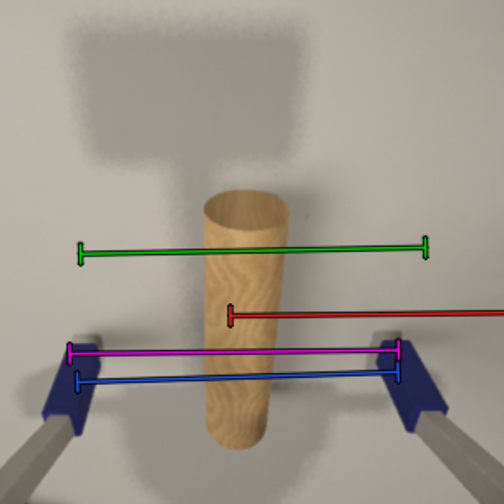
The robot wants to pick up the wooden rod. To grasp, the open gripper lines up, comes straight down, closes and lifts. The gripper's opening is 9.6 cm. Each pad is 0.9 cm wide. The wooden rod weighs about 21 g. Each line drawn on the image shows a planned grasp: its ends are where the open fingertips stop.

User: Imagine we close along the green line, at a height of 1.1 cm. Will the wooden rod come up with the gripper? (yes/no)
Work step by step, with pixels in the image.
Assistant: Open fingertips: (80, 253) and (425, 247)
Way in: clear.
The fingers overlap it by 1.1 cm from their tips.
Width at the pads: 2.2 cm
Once gripped, the pads press on it about 5° from head-on.
Weight: about 21 g
Center of mass: (240, 331), 3.1 cm horizontally from the middle of where it's gripped
The pads can hold that.
Answer: yes
